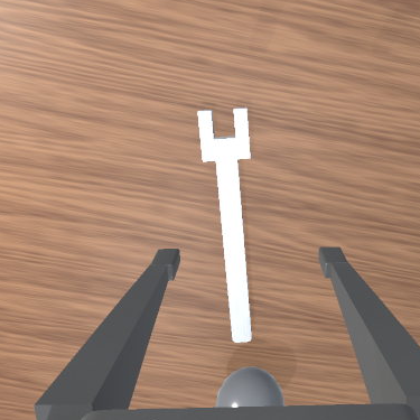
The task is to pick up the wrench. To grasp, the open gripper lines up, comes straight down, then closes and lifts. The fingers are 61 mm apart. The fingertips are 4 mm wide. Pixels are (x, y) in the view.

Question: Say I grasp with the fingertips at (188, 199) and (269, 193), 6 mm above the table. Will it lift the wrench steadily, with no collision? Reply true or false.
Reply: true
